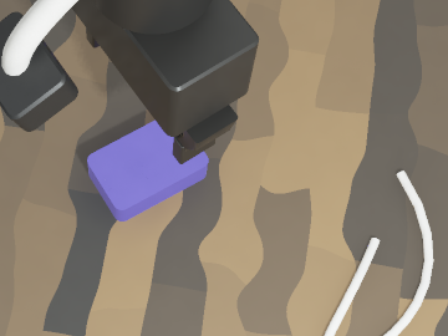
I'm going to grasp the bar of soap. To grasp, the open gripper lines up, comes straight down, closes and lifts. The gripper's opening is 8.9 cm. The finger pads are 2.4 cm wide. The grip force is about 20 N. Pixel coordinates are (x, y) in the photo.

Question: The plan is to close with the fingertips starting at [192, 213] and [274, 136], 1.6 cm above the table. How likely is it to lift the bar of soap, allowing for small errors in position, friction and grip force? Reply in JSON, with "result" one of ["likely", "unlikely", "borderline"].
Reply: {"result": "unlikely"}
